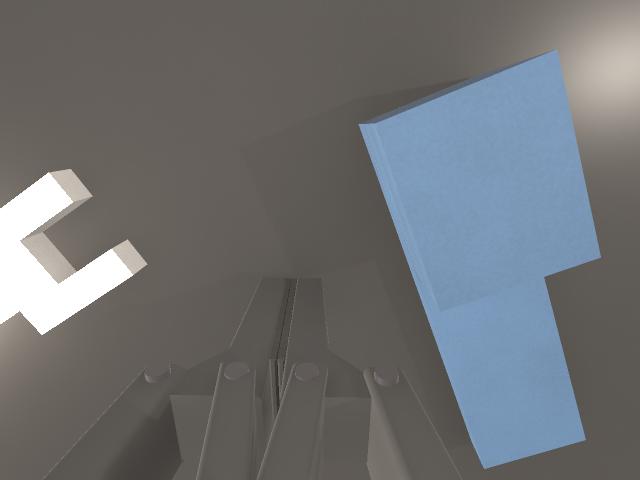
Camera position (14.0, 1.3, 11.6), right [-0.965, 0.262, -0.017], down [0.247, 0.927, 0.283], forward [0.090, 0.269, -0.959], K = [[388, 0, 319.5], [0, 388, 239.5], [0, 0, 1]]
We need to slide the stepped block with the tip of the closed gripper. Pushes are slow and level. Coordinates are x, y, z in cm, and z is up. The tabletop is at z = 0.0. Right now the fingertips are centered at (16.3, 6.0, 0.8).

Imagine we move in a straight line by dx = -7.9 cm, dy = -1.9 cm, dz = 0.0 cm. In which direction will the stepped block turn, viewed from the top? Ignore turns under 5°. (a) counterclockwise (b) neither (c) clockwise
c

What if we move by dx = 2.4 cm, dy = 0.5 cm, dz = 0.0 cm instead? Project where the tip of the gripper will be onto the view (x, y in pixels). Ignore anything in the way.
(224, 335)

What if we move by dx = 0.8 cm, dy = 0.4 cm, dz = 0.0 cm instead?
(270, 321)

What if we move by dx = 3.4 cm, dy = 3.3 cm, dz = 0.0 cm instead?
(223, 413)
